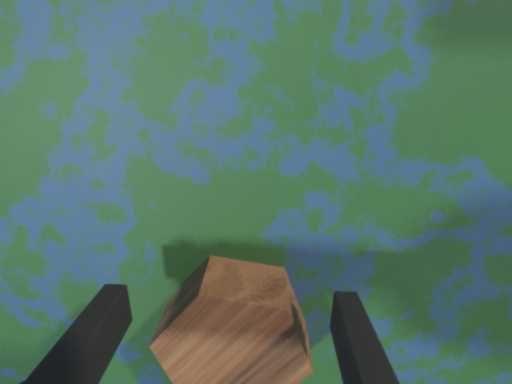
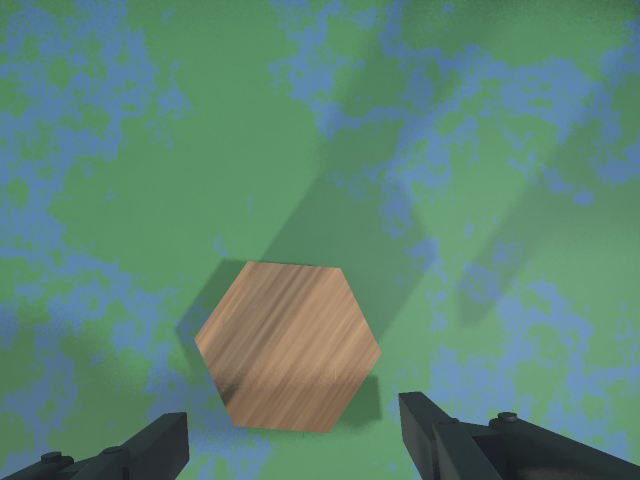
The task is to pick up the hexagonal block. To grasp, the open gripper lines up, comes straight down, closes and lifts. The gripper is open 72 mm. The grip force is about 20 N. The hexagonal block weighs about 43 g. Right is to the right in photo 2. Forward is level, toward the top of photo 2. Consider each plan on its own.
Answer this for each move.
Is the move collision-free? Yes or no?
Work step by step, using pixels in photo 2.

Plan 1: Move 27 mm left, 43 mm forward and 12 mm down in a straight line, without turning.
Path of the gripper's tip: [294, 427] to [224, 297]
Height above the table: 27 mm to 16 mm
After 15 mm, a finger hits the hexagonal block at [376, 356].
Answer: No

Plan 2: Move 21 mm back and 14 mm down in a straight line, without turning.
Path of the gripper's tip: [294, 427] to [296, 474]
Height above the table: 27 mm to 13 mm
Nothing is in the way.
Answer: Yes

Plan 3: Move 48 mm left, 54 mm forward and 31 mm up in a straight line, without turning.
Path of the gripper's tip: [294, 427] to [122, 263]
Height above the table: 27 mm to 58 mm
Nothing is in the way.
Answer: Yes

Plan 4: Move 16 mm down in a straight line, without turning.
Path of the gripper's tip: [294, 427] to [296, 414]
Height above the table: 27 mm to 11 mm
Nothing is in the way.
Answer: Yes
